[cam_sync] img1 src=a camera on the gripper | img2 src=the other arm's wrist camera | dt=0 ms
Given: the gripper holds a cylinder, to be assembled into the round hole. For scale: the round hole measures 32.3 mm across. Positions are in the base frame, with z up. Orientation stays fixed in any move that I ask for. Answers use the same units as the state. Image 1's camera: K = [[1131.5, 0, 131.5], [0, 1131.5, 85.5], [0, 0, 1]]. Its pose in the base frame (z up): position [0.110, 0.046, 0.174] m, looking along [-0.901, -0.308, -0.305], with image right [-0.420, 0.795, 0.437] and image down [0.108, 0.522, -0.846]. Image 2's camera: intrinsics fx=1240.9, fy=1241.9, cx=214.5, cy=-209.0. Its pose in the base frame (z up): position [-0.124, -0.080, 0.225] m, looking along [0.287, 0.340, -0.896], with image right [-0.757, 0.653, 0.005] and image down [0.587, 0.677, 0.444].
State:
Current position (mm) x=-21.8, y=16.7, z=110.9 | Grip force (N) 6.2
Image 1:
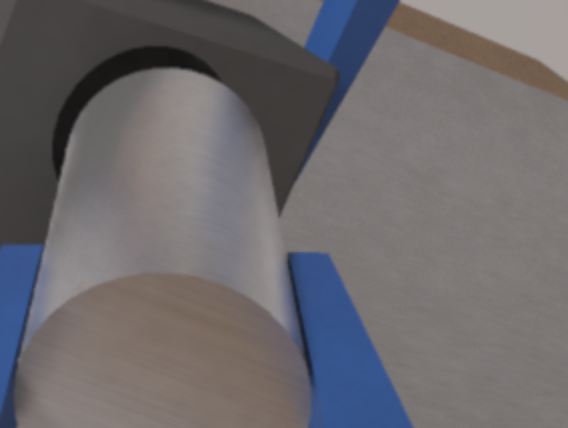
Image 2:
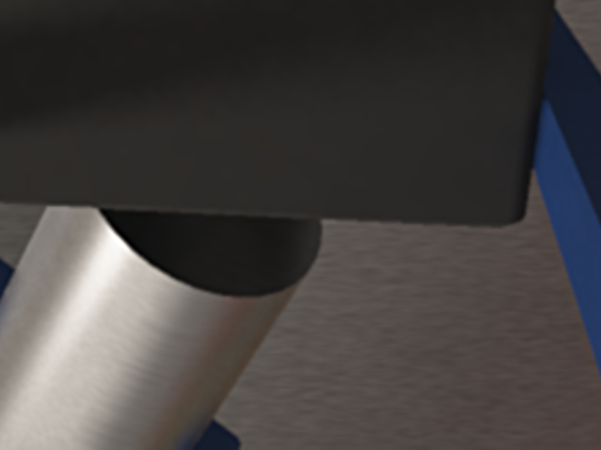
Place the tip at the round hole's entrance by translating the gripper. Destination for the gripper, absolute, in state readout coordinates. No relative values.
x=-29.0, y=9.5, z=109.6
